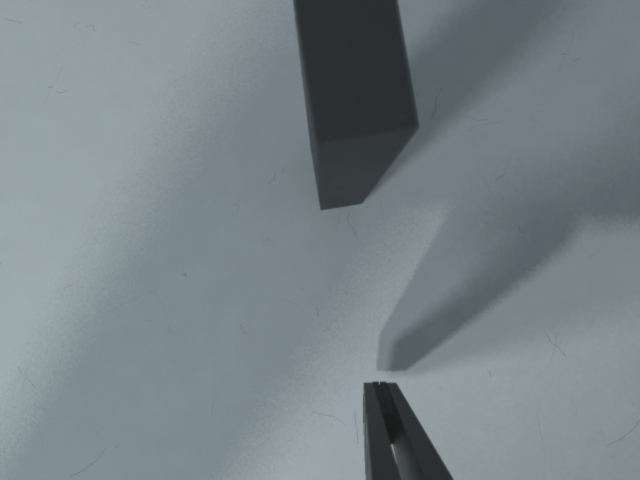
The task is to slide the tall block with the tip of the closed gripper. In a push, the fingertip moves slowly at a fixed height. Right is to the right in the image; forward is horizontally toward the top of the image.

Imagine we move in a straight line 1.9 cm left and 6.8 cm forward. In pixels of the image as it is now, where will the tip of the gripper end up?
[323, 197]

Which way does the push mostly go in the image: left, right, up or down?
up

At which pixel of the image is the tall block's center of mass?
[341, 142]

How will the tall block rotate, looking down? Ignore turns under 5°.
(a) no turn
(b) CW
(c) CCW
b

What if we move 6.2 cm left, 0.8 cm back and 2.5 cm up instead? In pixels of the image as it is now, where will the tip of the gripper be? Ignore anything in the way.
[165, 458]

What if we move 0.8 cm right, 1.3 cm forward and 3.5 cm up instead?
[432, 393]
